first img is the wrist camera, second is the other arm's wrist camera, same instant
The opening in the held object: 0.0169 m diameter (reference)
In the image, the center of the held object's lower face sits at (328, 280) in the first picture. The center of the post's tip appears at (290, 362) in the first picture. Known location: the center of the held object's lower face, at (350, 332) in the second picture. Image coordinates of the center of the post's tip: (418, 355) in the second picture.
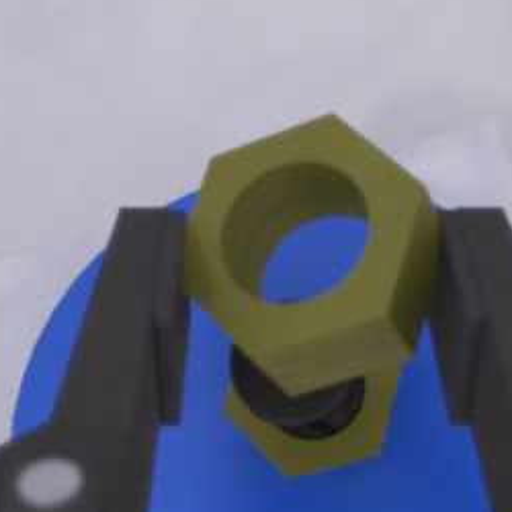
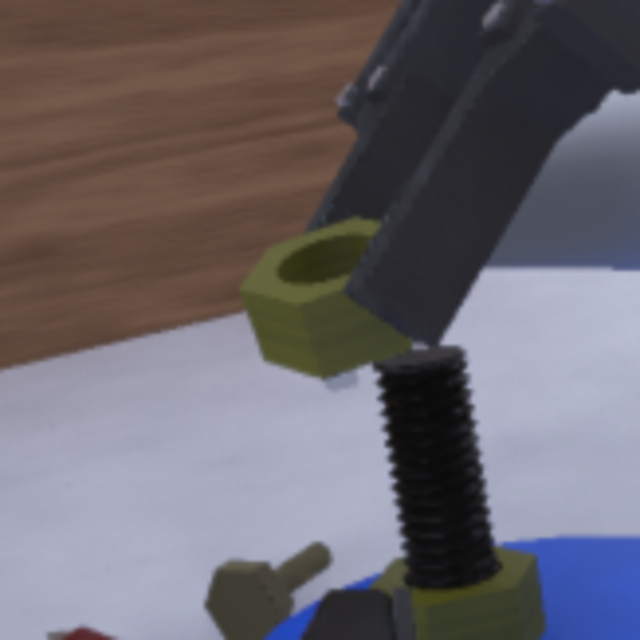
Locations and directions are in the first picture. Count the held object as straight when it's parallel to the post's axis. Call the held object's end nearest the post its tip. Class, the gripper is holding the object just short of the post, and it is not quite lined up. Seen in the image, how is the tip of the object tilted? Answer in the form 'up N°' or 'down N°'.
down 13°
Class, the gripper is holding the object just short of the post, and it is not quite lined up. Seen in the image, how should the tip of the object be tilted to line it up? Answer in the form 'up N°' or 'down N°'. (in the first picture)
up 13°
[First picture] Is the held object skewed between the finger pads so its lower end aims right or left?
right
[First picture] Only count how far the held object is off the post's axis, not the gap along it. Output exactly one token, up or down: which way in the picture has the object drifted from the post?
up
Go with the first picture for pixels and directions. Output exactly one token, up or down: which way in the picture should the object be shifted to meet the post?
down
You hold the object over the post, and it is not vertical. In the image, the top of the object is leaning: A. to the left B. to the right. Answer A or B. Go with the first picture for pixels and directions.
A
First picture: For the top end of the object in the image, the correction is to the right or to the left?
right
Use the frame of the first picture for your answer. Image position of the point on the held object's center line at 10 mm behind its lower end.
(303, 245)
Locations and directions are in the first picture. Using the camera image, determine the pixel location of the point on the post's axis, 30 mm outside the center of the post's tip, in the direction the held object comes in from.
(261, 328)
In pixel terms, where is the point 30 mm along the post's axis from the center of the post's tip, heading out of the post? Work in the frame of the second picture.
(390, 170)
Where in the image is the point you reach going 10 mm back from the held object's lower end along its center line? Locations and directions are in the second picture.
(333, 278)
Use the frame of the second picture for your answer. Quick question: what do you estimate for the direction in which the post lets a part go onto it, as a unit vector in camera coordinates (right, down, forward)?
[0.16, 0.97, 0.19]
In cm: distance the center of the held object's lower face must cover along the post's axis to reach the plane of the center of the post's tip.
0.53 cm
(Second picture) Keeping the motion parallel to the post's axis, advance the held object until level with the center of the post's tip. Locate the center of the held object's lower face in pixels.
(355, 364)
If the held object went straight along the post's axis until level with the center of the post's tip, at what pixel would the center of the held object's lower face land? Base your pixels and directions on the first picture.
(331, 288)
